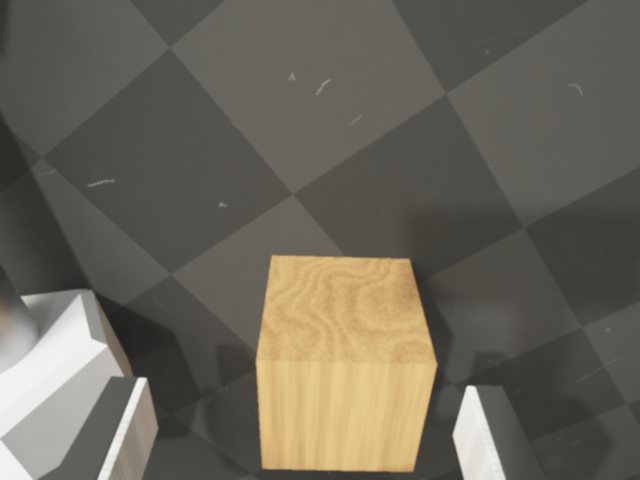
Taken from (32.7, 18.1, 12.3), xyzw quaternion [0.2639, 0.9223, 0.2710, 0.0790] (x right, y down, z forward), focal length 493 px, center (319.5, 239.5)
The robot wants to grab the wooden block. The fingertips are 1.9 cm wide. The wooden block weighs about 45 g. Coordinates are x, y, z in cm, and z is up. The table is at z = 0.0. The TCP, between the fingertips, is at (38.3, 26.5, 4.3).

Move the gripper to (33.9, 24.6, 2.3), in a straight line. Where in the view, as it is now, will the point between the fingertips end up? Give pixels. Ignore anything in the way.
(422, 230)

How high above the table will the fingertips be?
2.3 cm

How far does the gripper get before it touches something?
All the way
